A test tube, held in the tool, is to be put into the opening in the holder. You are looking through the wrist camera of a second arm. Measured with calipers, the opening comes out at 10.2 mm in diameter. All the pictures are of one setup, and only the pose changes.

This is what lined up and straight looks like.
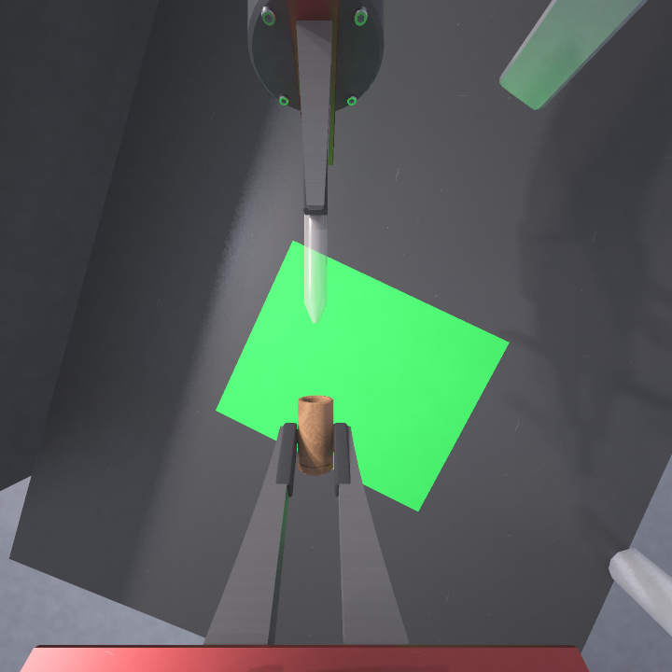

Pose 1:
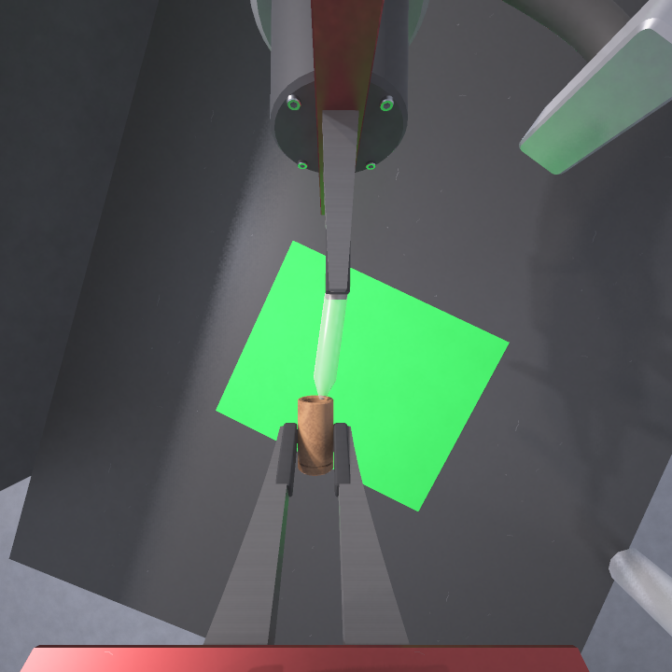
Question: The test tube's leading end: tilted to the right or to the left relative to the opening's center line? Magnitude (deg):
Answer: 8° left
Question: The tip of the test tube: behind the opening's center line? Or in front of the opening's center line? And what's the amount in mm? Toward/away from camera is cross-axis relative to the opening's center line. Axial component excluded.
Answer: 1.2 mm in front
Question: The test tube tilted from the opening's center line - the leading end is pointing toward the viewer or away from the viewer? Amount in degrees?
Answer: 0°

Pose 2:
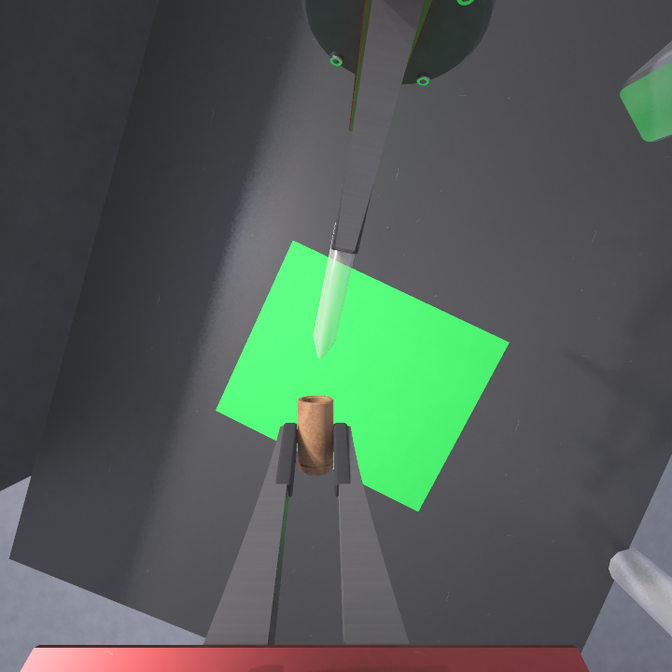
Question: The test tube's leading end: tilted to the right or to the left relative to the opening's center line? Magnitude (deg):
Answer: 11° left
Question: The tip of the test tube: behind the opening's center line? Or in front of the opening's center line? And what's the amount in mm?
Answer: 0.0 mm
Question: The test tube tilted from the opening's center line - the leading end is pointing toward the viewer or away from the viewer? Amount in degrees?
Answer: 17° away

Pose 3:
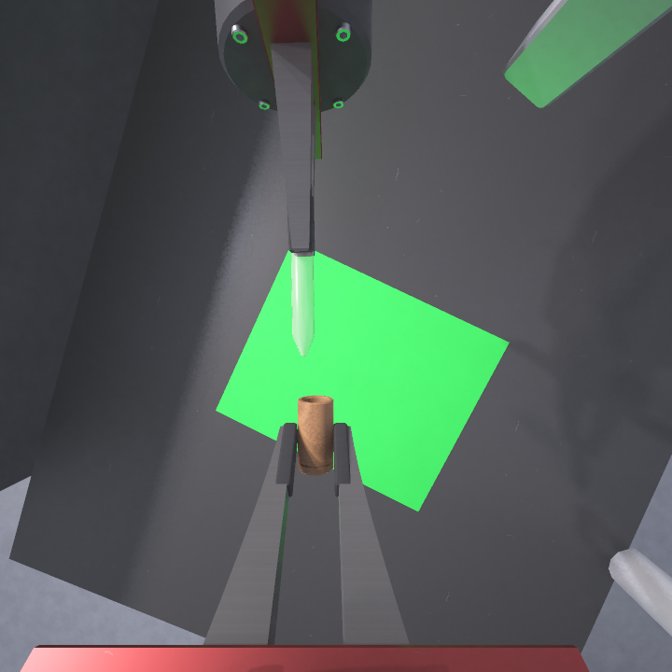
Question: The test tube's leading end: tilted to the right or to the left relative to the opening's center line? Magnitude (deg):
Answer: 1° right
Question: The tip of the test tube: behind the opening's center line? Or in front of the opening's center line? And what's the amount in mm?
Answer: 0.7 mm behind
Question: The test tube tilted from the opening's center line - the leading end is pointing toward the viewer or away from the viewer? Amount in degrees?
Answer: 0°

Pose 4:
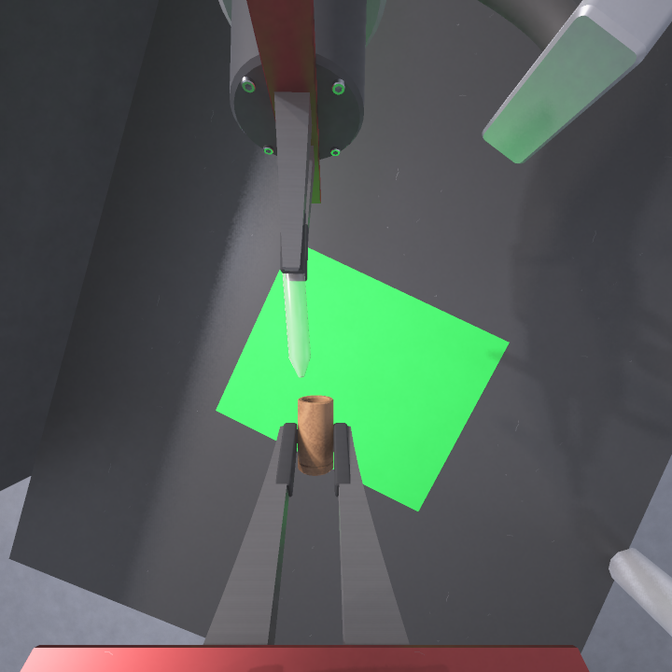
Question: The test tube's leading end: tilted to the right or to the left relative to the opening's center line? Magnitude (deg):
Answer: 4° right
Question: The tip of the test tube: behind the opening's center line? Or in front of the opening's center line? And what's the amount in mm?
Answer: 2.9 mm behind
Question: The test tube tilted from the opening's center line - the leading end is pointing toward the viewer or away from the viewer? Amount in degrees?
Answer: 1° away

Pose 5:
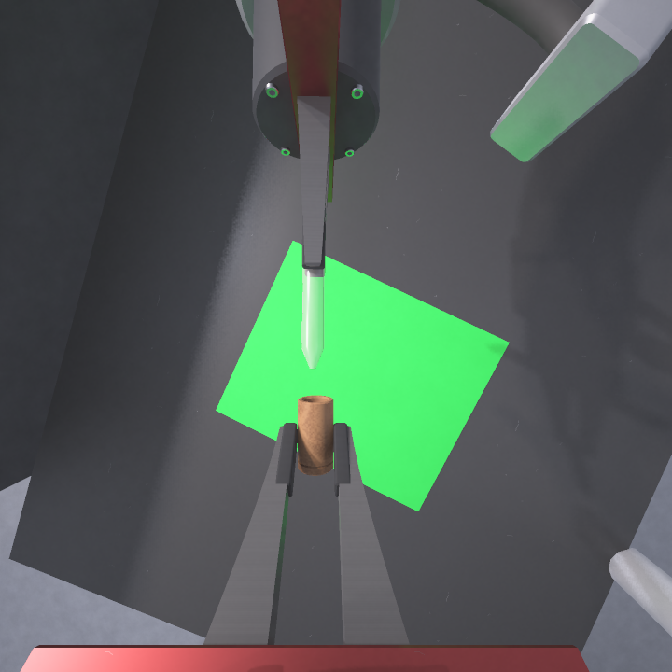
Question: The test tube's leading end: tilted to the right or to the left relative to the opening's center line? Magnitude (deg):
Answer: 0°
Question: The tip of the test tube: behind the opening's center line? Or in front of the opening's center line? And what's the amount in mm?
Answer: 1.4 mm in front
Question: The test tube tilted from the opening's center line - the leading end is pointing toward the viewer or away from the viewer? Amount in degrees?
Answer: 11° toward

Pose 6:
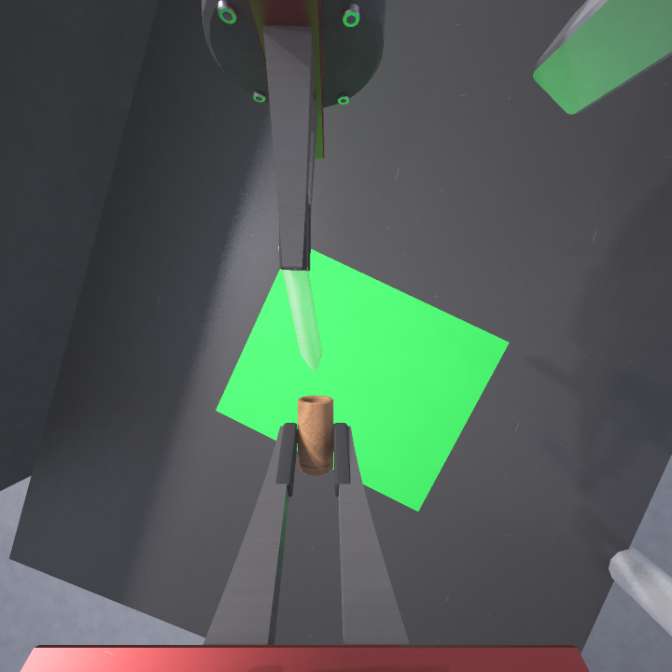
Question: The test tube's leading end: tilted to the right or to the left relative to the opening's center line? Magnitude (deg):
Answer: 10° right
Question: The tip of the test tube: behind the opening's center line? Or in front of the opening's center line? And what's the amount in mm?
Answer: 4.6 mm behind
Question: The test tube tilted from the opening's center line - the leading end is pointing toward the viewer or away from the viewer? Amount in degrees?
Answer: 21° away

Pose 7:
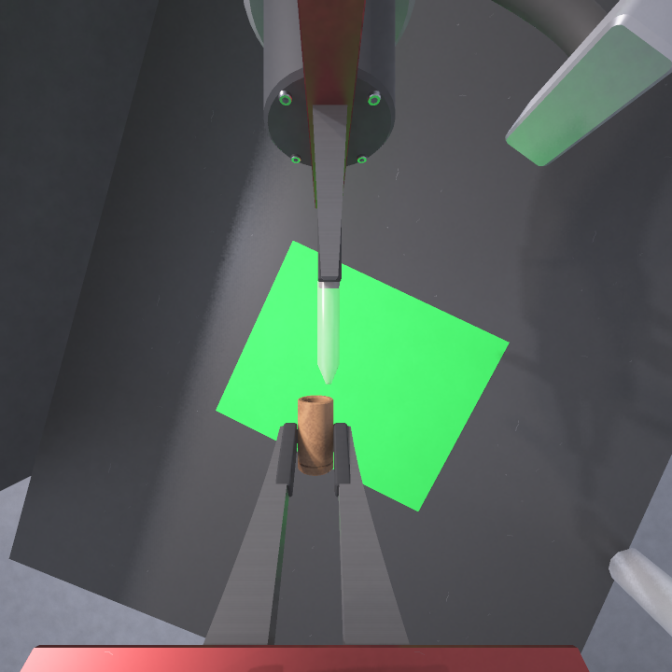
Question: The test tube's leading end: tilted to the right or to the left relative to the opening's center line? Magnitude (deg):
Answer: 0°
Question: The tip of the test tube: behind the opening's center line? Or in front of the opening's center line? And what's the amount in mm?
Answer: 3.6 mm behind
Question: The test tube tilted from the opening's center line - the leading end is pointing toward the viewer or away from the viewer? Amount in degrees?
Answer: 0°
